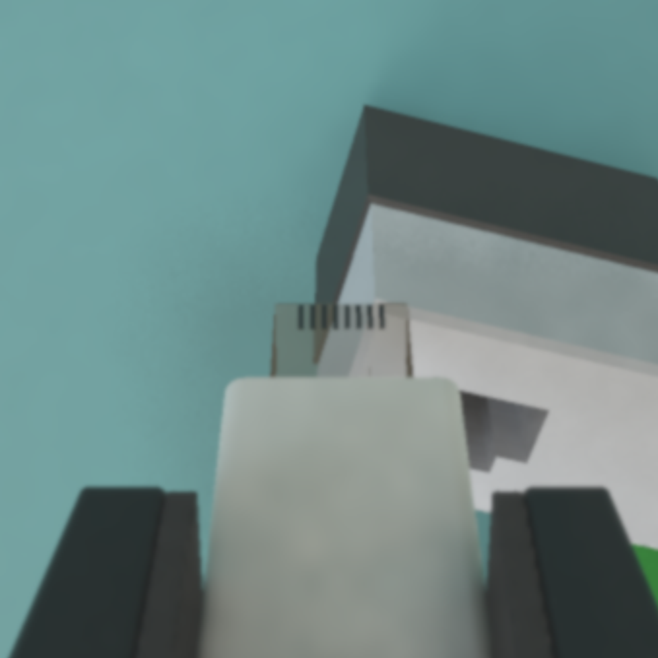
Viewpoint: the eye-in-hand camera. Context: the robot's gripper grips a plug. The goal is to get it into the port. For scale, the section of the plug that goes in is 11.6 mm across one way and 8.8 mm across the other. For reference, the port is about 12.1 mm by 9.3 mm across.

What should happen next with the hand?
Twist the plug 16 degrees clockwise, as seen from its tail end. Move the plug 13 mm to the right and 19 mm further from the camera. Then guide it straight in.

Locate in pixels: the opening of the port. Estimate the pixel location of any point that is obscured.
(481, 424)

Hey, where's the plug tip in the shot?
(341, 332)

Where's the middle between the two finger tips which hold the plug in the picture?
(344, 629)

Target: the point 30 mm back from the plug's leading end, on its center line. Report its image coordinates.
(343, 594)

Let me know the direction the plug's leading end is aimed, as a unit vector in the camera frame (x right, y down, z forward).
[-0.01, -0.45, 0.89]

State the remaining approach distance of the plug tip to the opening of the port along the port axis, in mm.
10 mm

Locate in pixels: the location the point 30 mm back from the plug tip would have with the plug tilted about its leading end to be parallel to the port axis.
(341, 585)

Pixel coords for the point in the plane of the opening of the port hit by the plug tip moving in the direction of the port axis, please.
(341, 272)
